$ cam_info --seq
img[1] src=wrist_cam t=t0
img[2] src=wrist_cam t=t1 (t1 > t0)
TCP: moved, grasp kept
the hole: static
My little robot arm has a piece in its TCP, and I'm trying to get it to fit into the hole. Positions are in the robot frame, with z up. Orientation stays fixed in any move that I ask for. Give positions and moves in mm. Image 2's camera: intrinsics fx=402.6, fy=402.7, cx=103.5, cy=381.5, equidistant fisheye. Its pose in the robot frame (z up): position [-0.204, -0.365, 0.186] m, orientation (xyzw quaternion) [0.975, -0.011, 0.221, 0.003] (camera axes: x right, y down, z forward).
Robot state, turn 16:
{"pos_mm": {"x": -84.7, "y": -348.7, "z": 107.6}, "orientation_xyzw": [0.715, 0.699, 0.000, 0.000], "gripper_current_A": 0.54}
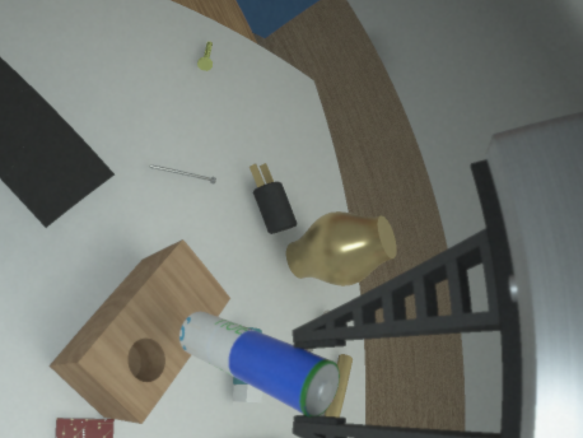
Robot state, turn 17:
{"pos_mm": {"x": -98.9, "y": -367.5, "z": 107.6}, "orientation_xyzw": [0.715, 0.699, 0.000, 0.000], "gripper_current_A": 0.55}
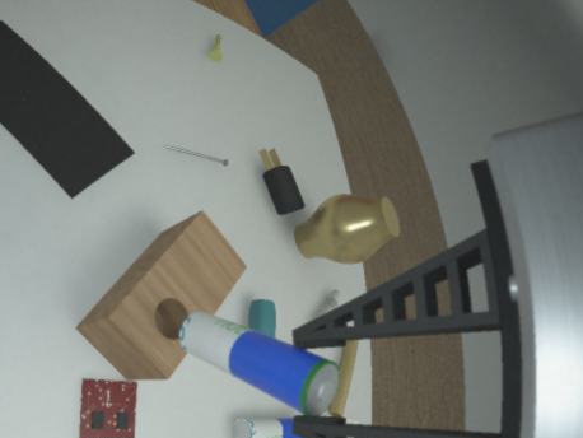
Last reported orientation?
[0.715, 0.699, 0.000, 0.000]
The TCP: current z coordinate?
107.6 mm
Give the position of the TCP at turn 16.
{"x": -84.7, "y": -348.7, "z": 107.6}
